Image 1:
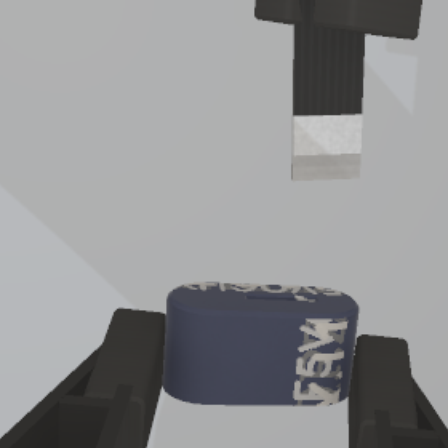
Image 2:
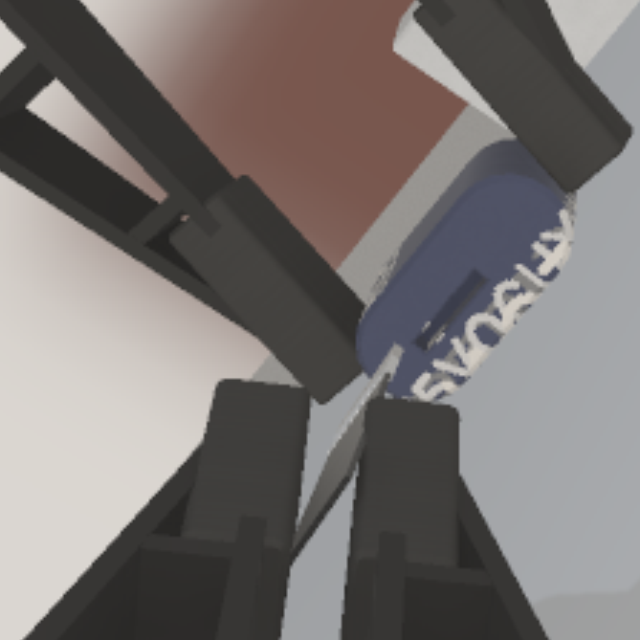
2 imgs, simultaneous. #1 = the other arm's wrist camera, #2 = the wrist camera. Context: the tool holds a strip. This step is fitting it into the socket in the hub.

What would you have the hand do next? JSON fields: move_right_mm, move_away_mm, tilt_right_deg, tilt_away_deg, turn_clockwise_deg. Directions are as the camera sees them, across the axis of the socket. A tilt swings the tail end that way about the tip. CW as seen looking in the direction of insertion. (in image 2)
{"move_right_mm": 5.8, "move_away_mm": -2.4, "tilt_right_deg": 1, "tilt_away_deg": 6, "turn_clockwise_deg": 4}
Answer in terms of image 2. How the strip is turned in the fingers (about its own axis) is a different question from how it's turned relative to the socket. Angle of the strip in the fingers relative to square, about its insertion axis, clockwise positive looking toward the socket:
+26°
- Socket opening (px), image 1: x=281, y=297
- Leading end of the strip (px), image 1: x=325, y=178
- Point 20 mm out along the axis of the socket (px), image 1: x=292, y=178
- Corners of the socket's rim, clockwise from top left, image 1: x=246, y=294, x=315, y=296, x=317, y=300, x=247, y=298
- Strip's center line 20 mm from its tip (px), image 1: x=329, y=46
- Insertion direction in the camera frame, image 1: [-0.13, 0.92, 0.36]
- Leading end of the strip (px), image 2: x=371, y=386
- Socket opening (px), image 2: x=449, y=312
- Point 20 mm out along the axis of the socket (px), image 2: x=433, y=377
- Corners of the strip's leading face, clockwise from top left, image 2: x=395, y=343, x=403, y=349, x=348, y=429, x=339, y=424
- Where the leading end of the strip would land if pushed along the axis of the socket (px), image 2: x=395, y=316
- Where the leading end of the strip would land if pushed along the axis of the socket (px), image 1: x=312, y=308
